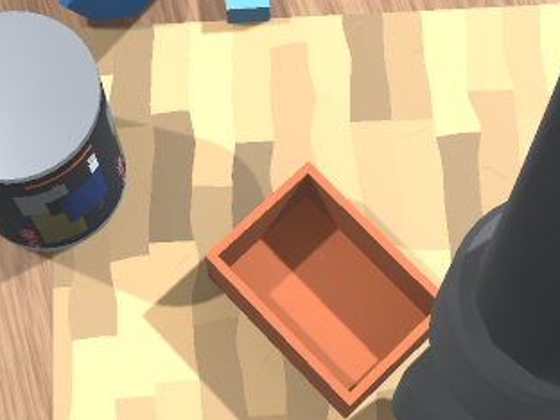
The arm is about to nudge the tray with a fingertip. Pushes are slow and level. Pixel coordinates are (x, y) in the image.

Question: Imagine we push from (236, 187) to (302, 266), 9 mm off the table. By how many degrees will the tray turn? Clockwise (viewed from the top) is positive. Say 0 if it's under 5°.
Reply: 0
